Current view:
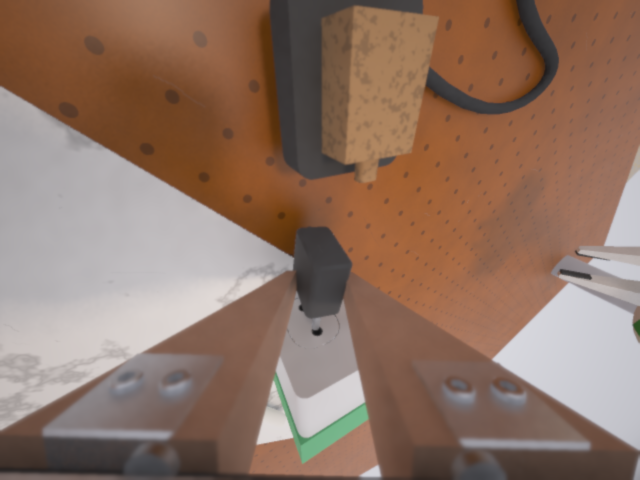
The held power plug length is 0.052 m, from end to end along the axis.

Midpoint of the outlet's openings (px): [309, 318]

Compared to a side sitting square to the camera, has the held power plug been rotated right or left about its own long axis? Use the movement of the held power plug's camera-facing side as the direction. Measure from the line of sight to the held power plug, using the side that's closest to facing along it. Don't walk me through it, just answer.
Right

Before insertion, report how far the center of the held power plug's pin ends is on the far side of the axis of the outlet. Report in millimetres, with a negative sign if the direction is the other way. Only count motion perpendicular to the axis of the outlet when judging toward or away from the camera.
1.9

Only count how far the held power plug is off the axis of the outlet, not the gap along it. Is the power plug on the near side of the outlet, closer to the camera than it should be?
No
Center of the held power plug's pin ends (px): [310, 314]
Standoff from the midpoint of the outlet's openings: 1.9 mm

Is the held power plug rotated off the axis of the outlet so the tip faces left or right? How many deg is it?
7 deg left

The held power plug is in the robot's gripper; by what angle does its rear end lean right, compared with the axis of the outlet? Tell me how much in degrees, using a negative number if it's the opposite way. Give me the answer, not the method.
7
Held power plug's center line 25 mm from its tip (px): [315, 284]

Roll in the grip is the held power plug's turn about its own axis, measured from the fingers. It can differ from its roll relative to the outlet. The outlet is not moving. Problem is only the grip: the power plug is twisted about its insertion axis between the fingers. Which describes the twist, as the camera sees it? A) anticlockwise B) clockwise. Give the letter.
A

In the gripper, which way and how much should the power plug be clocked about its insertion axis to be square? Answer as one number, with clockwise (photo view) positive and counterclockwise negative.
20°
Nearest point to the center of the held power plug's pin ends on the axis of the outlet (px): [309, 316]

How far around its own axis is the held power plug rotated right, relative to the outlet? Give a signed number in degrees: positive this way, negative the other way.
-9

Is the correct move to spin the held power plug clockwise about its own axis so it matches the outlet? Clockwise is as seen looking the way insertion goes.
No
